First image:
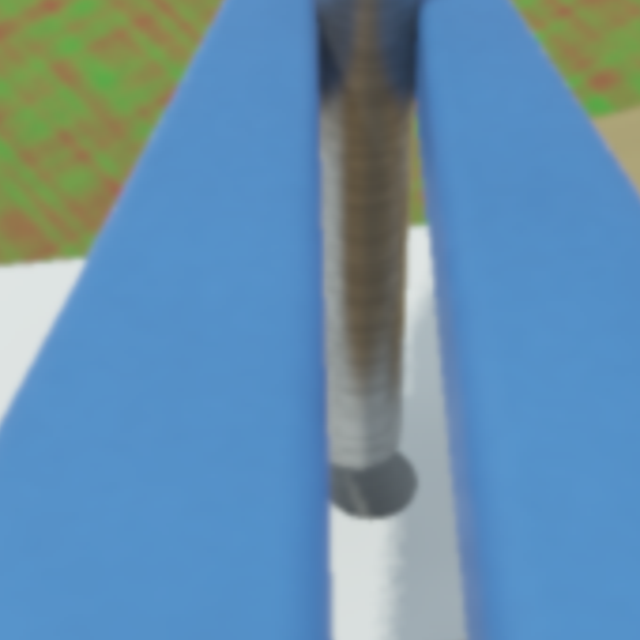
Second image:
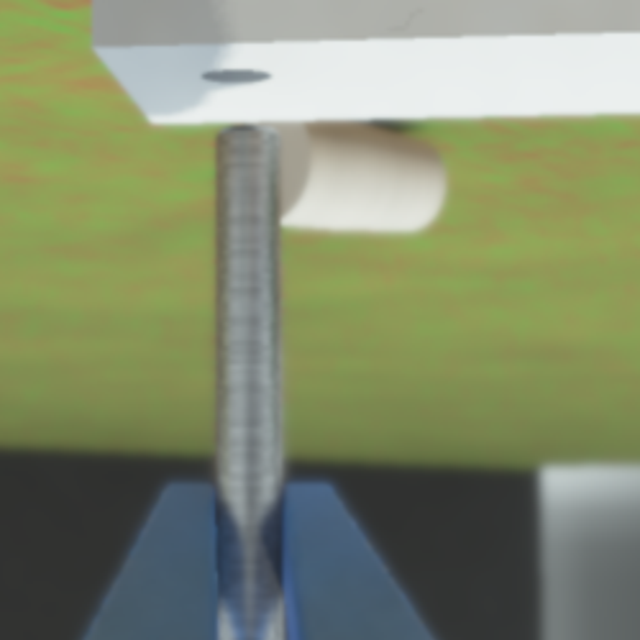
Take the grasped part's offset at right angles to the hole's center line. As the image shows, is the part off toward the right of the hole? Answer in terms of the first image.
No
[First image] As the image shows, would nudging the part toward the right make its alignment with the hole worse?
No
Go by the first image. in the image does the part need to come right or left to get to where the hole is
right
